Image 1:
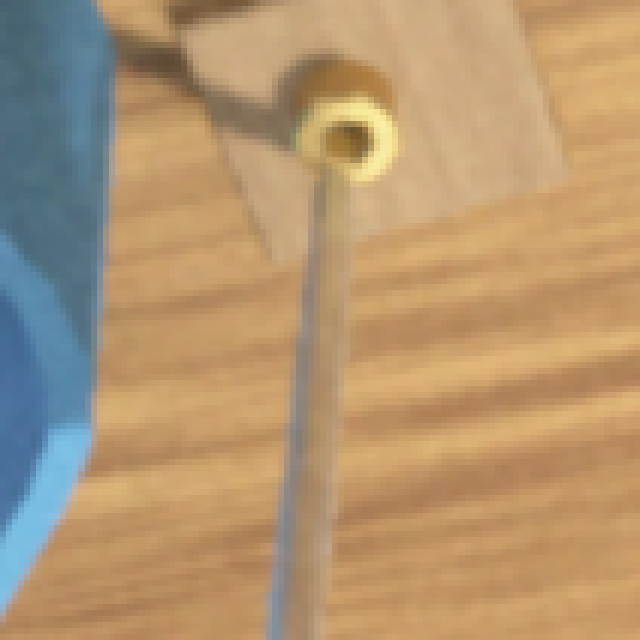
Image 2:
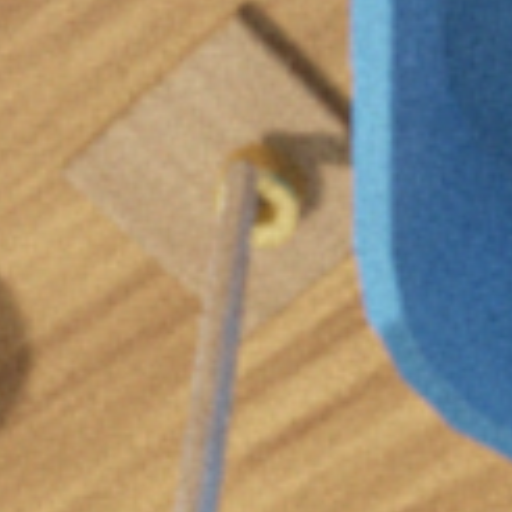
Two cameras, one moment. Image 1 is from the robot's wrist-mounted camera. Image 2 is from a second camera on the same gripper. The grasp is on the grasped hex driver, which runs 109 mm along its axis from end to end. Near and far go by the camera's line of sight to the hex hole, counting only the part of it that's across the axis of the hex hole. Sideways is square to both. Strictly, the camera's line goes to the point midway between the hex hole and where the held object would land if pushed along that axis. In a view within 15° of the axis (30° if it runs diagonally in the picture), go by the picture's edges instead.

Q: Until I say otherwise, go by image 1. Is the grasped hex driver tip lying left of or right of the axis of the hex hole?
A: left
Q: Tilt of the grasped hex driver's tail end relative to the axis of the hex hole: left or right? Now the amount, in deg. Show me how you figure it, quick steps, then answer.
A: Tip at (335, 187)
30 mm back along its center line: (313, 440)
If it were straight, that would be at (352, 464)
The difference has a component of 37.9 px left
At about 16.76 px/mm, that's 37.9 / 16.76 = 2.3 mm
Its tail end leans asin(2.3 / 30) = 4° that way, so its tip points right
=> left, 4°
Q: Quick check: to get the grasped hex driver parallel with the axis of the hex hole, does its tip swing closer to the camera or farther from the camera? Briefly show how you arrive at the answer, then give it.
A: Tip at (335, 187)
30 mm back along its center line: (313, 440)
If it were straight, that would be at (352, 464)
The difference has a component of 25.0 px closer to the camera
At about 12.88 px/mm, that's 25.0 / 12.88 = 1.9 mm
Its tail end leans asin(1.9 / 30) = 4° that way, so its tip points farther from the camera
=> closer
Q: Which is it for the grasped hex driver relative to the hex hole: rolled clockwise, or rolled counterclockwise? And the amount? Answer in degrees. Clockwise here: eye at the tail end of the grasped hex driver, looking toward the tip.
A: Unclear from this view: probably between 11° clockwise and 18° counterclockwise. I'd look again from closer, or from another side.
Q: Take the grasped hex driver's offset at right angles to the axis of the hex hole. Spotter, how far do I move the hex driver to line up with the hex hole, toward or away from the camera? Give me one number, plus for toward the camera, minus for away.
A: +3.4 mm
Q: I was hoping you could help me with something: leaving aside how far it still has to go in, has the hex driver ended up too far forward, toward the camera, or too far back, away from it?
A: back
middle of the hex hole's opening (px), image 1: (347, 143)
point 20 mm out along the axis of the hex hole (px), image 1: (360, 315)
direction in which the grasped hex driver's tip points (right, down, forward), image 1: [0.10, -0.52, 0.85]
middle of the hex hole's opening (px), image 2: (255, 210)
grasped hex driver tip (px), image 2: (242, 174)
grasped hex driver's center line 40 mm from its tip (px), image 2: (204, 461)
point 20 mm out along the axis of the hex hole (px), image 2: (213, 338)
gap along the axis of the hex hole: 0.3 mm
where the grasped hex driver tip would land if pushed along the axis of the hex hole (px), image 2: (243, 172)
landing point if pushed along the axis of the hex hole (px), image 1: (335, 185)
